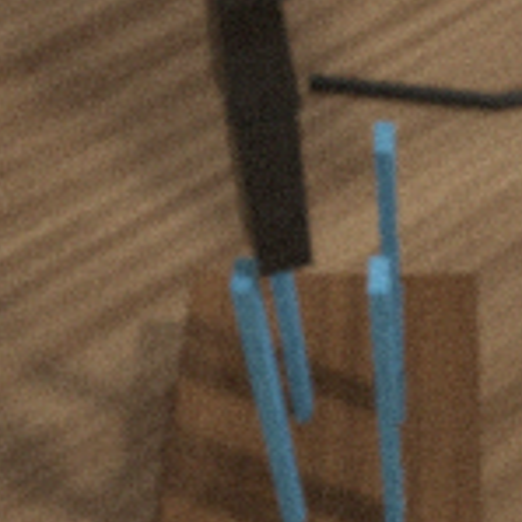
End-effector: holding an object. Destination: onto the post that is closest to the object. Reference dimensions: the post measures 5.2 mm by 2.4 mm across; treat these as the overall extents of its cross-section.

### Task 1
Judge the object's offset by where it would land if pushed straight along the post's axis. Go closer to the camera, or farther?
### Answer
Closer.
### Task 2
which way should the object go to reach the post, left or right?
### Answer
left
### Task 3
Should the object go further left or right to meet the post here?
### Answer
left
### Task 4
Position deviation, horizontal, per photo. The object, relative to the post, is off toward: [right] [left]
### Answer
Right
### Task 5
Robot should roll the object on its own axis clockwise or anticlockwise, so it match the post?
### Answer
clockwise
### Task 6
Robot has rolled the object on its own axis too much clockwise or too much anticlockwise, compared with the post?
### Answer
anticlockwise
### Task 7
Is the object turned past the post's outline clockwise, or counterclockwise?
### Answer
counterclockwise
